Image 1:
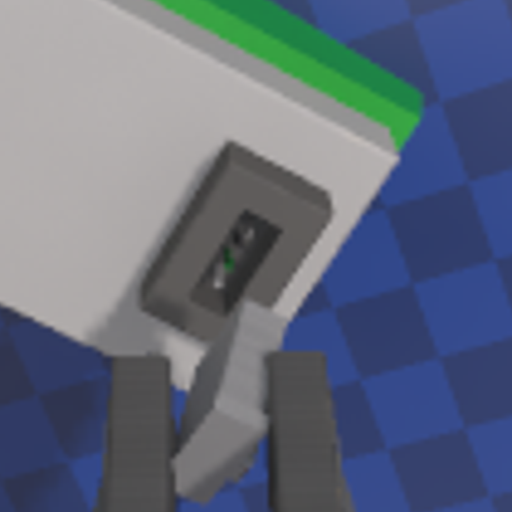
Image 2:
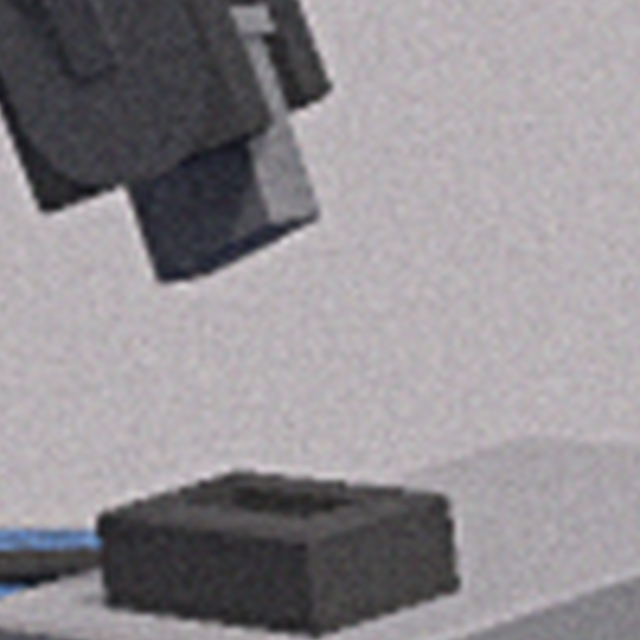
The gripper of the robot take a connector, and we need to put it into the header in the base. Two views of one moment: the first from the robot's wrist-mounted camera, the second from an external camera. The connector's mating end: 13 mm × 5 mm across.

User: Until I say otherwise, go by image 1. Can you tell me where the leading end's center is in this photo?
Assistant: [240, 342]
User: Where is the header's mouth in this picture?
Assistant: [234, 264]
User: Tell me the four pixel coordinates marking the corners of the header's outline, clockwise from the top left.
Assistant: [243, 208], [284, 229], [226, 318], [186, 299]
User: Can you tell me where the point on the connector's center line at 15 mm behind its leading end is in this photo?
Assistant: [210, 455]
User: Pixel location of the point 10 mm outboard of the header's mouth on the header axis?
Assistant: [237, 306]
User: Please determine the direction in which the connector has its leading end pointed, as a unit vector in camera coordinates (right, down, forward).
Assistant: [0.21, -0.66, 0.72]
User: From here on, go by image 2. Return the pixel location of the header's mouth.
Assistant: [270, 501]
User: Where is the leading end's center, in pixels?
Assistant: [240, 252]
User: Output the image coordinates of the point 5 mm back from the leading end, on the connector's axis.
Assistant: [217, 185]
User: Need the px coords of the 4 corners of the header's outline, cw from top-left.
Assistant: [178, 502], [234, 485], [364, 500], [307, 517]
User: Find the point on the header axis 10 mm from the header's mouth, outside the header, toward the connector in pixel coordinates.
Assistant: [254, 361]
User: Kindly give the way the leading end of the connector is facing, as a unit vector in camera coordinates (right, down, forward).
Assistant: [0.32, 0.94, -0.11]
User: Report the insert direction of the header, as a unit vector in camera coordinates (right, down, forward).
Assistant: [0.11, 0.97, 0.20]
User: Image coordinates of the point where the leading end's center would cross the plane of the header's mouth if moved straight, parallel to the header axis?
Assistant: [269, 501]
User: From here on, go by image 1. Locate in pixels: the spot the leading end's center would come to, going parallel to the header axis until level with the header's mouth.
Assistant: [236, 265]
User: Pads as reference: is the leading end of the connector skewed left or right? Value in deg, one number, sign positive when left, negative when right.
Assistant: -13
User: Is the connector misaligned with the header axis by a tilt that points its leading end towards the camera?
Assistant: yes
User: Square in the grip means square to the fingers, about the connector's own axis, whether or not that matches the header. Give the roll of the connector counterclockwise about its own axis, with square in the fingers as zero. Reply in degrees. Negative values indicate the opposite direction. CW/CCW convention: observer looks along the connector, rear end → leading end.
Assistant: -25
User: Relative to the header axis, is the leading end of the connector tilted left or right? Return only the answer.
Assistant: right
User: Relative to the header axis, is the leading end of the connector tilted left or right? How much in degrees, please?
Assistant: right, 14°
